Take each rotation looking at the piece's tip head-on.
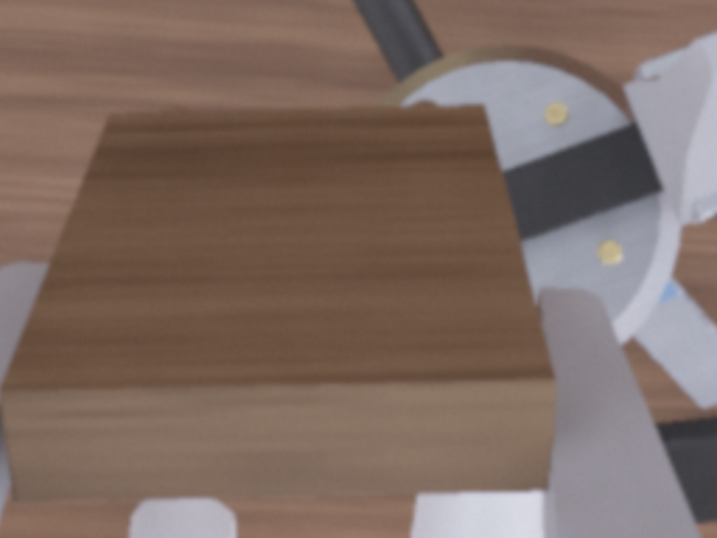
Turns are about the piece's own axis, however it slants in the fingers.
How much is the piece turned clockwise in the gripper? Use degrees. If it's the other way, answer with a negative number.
2
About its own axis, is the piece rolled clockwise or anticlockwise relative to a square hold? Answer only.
Clockwise
